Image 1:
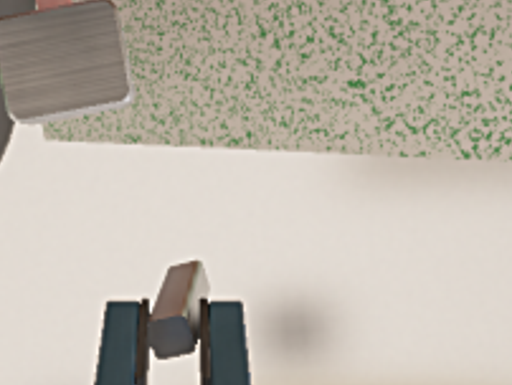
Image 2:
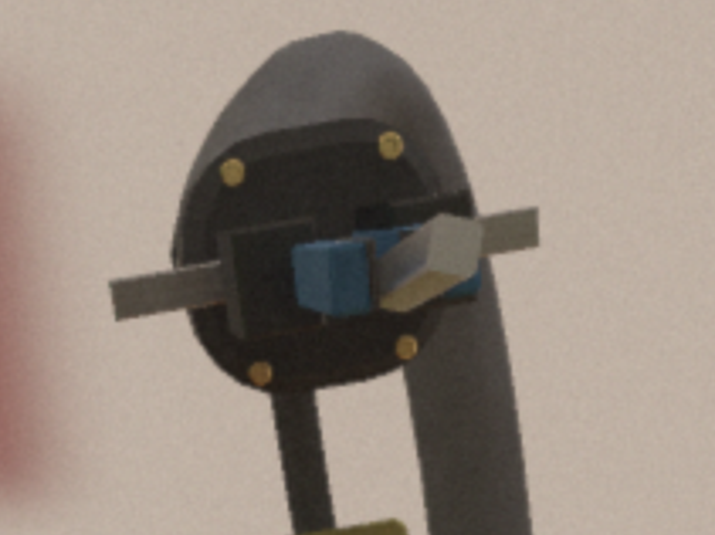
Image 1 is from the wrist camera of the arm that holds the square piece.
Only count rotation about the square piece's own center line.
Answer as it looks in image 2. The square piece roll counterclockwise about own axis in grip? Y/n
No
